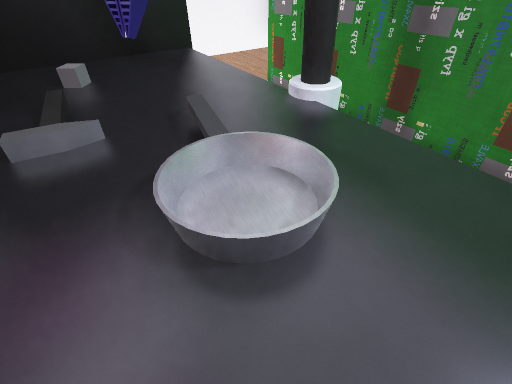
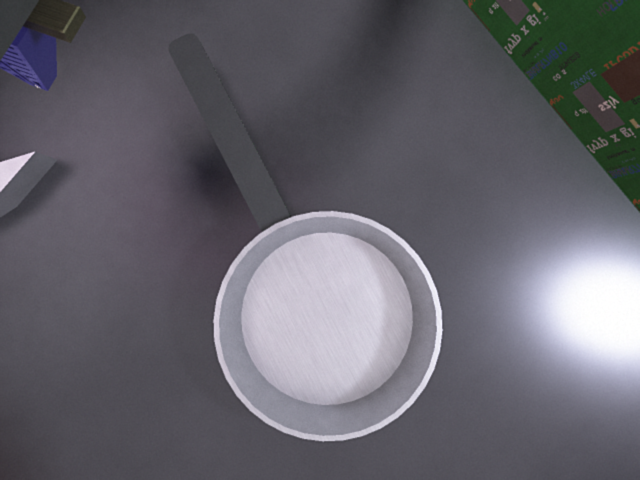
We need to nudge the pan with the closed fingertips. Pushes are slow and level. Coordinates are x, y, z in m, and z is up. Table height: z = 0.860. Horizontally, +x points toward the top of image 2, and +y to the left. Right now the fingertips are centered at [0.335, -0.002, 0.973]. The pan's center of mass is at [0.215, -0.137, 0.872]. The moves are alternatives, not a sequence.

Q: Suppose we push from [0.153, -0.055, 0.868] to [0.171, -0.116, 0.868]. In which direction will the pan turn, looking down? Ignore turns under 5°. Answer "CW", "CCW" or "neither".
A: CCW

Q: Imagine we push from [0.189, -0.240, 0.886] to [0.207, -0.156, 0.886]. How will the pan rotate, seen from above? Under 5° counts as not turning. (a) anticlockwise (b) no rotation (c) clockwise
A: b

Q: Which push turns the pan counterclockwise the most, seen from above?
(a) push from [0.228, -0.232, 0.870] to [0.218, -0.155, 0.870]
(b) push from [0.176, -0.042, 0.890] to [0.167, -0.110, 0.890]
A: (b)
